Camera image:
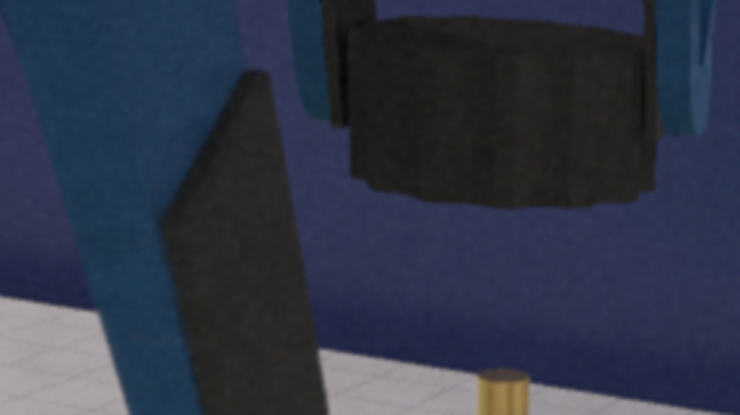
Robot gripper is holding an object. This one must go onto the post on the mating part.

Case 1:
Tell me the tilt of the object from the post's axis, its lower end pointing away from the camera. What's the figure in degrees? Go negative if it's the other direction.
0

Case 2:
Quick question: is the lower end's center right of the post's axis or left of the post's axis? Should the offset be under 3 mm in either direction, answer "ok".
ok

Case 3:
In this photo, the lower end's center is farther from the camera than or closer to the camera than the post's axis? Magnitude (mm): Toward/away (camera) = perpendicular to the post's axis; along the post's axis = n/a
Farther, 2.8 mm

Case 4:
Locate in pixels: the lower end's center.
[504, 180]

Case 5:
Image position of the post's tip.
[503, 375]

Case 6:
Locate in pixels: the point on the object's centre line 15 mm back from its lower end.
[505, 50]

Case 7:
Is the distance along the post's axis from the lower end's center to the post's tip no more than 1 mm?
No

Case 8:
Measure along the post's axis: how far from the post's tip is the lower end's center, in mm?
23.4 mm

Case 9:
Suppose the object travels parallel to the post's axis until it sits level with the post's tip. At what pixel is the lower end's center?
[502, 369]

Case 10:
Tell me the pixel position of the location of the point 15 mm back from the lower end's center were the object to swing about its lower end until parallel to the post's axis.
[505, 50]
